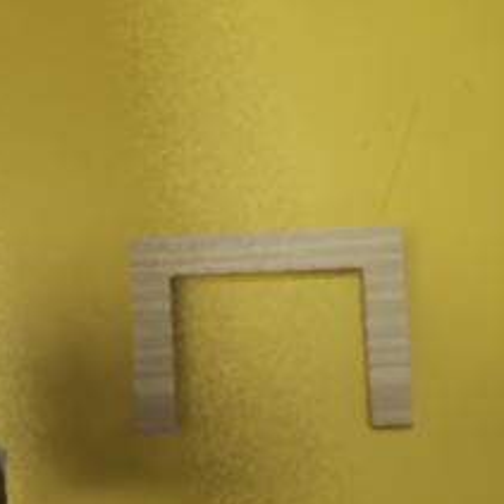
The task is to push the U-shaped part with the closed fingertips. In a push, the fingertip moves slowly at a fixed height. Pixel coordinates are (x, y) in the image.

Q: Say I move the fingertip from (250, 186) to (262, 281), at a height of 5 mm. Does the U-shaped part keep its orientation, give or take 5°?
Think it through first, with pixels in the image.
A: In the image, it goes mostly down.
The center of mass is at (267, 305).
The push's line passes through the center of mass.
Pushing down, through the center of mass, slides it with almost no turn.
Answer: Yes.
